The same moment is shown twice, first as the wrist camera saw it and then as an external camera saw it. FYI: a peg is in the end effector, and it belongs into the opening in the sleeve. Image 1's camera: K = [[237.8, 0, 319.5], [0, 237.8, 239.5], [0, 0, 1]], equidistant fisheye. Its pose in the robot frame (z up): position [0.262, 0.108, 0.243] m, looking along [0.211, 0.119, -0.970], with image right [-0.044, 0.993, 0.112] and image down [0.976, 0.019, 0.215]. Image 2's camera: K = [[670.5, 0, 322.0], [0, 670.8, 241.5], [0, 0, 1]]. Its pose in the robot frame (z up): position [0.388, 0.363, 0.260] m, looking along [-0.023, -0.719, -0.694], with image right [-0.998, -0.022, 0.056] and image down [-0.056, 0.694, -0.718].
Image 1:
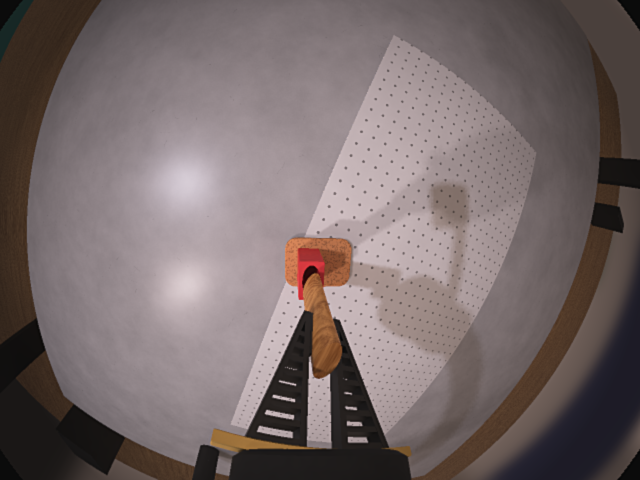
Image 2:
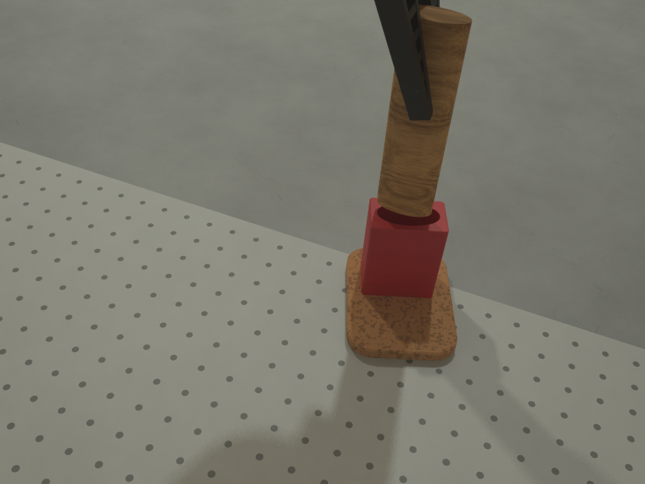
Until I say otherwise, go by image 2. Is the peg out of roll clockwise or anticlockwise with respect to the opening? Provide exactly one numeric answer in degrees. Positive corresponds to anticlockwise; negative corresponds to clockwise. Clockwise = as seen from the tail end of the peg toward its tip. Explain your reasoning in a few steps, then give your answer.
Across its tip, its midline runs from (377, 198) to (430, 213)
Matched to the opening, that would run from (376, 204) to (431, 207)
So it's rolled about 19° clockwise
Answer: -19
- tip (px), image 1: (311, 286)
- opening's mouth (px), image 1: (311, 281)
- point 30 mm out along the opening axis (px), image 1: (314, 296)
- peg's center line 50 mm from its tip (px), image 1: (317, 317)
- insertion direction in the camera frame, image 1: [-0.11, -0.22, 0.97]
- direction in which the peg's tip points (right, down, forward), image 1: [-0.11, -0.23, 0.97]
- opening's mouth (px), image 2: (408, 214)
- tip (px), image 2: (403, 206)
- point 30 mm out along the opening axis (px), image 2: (418, 163)
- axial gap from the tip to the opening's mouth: 4.8 mm
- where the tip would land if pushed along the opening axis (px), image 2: (402, 213)
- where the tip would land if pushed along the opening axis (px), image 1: (311, 284)
